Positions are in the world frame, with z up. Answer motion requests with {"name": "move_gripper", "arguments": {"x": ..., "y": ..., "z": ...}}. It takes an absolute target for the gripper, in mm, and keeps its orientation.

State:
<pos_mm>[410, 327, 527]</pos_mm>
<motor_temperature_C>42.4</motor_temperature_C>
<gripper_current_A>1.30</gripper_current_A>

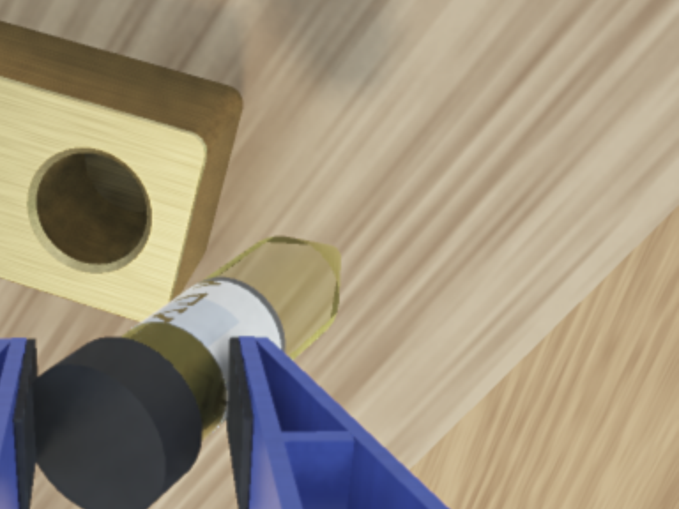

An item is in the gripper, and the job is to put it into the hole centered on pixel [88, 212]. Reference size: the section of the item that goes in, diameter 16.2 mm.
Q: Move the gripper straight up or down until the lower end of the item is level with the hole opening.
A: {"name": "move_gripper", "arguments": {"x": 410, "y": 327, "z": 519}}

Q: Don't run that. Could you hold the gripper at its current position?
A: {"name": "move_gripper", "arguments": {"x": 410, "y": 327, "z": 527}}
